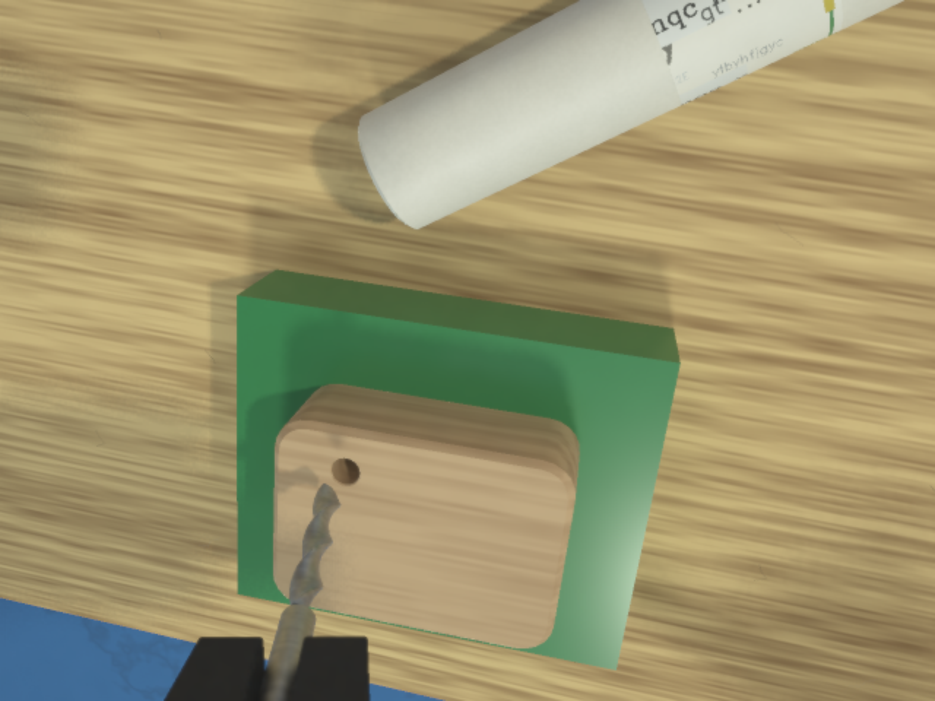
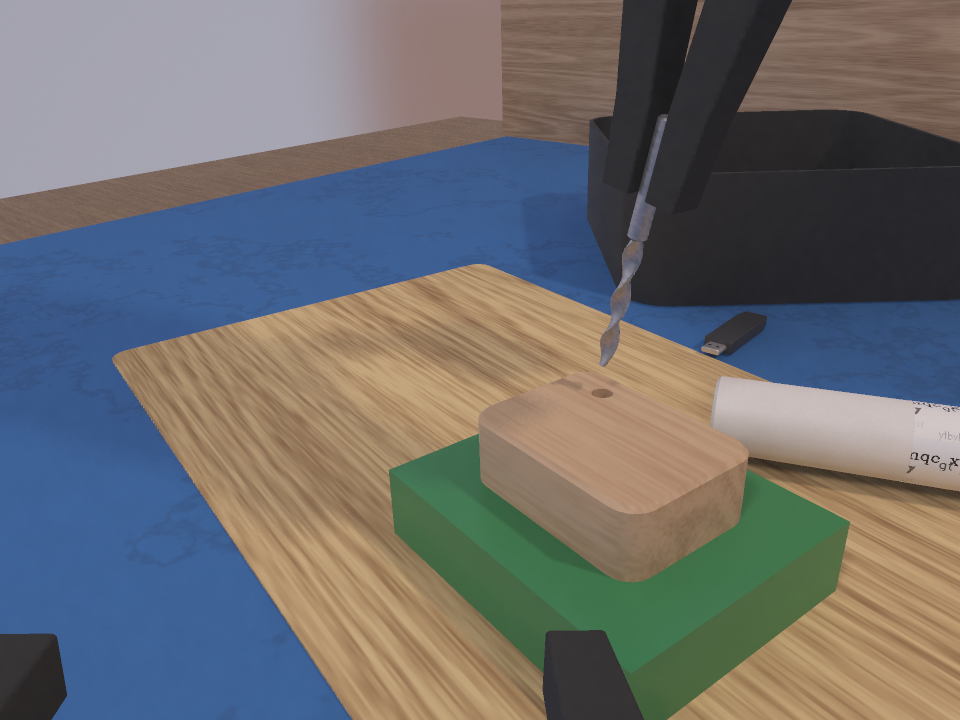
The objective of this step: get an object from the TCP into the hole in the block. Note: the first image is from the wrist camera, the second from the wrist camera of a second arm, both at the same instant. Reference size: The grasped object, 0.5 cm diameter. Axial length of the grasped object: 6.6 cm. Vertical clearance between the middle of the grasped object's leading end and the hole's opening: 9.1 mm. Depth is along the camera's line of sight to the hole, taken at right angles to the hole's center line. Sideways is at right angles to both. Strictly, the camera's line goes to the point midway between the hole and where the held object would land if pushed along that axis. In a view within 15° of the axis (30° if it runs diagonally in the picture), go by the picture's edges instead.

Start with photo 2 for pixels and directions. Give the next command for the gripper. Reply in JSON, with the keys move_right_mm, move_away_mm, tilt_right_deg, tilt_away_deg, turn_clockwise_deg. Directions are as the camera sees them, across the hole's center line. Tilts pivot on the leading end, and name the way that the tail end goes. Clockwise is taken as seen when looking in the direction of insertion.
{"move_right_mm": -0.1, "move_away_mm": -0.2, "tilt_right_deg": -11, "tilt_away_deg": 6, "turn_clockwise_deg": 0}
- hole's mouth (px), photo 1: (345, 471)
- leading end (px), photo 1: (329, 494)
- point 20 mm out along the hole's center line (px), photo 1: (309, 527)
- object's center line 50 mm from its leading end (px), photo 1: (282, 683)
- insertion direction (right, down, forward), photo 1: [0.17, -0.34, 0.92]
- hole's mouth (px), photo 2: (602, 392)
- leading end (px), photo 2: (603, 362)
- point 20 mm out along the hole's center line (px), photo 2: (604, 325)
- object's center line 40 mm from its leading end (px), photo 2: (640, 224)
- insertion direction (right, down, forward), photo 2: [0.03, 0.91, 0.42]
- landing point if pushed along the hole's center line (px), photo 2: (602, 392)
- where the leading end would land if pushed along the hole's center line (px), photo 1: (344, 470)
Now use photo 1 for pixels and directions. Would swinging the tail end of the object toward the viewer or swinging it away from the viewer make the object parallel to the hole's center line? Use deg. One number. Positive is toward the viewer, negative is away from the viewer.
-8
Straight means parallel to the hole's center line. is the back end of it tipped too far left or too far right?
right
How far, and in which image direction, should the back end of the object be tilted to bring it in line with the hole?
9° to the left
